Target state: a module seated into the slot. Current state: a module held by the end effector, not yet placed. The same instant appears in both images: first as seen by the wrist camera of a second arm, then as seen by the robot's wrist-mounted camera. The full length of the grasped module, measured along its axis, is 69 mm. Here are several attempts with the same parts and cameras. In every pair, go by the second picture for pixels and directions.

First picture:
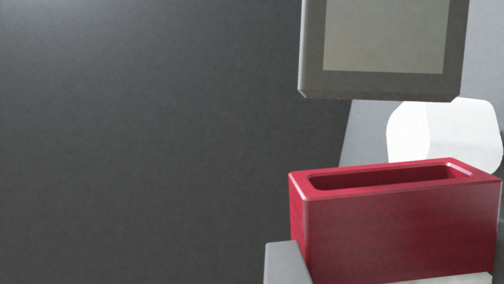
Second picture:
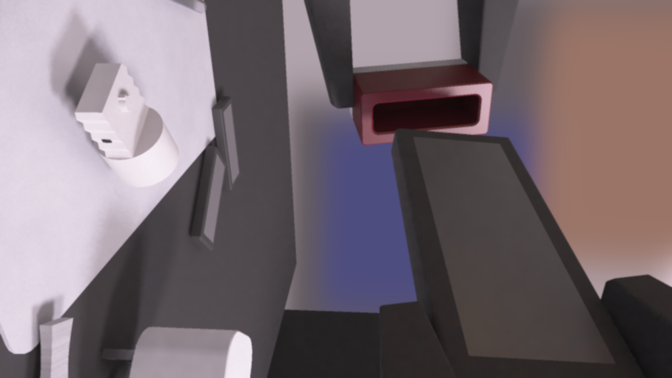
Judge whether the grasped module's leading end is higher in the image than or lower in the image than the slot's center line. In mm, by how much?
lower, 2.2 mm
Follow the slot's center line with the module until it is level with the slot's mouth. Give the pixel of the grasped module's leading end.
(432, 121)
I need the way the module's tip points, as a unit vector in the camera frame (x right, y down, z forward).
[0.00, -0.59, 0.81]

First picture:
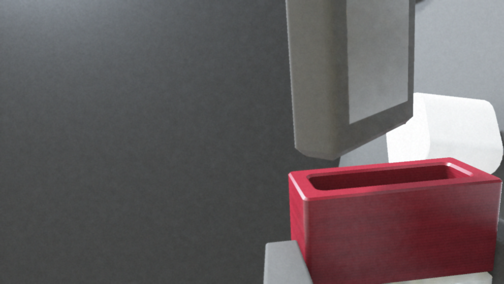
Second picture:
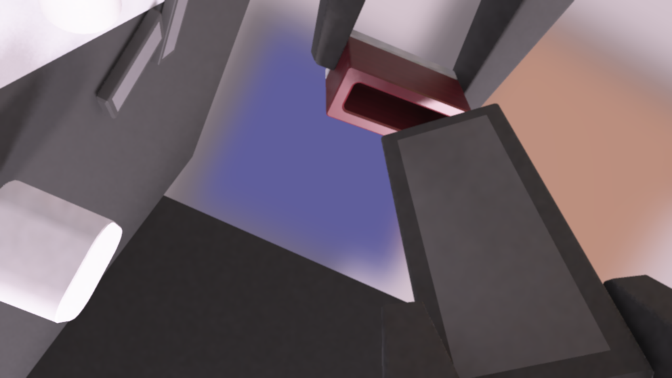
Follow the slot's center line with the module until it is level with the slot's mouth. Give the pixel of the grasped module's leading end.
(433, 109)
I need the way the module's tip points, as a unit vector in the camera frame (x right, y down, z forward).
[-0.05, -0.65, 0.76]
